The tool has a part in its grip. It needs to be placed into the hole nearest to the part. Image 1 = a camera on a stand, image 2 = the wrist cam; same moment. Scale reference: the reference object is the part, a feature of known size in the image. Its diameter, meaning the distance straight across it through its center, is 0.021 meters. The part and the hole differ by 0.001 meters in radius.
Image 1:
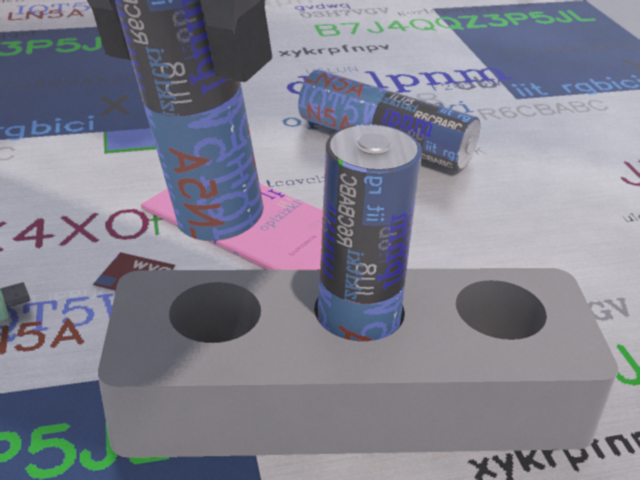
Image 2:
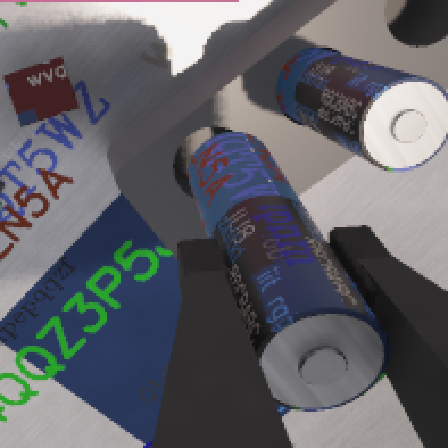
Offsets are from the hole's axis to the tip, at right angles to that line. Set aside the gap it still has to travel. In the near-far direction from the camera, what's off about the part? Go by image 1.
It's too far from the camera.
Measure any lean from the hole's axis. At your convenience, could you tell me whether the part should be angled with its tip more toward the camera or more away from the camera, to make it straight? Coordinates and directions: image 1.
Toward
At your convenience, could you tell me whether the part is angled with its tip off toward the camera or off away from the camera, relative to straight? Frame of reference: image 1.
Away
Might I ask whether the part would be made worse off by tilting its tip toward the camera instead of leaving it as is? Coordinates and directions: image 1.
No
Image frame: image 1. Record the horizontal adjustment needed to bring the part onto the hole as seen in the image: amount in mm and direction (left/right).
2 mm left
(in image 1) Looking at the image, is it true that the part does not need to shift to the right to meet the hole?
Yes
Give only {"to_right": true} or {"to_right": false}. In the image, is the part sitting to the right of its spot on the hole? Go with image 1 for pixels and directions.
{"to_right": true}
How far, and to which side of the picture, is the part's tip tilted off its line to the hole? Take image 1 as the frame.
8° to the right
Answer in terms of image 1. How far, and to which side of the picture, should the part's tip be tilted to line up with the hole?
8° to the left
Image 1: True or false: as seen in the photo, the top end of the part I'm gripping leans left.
True
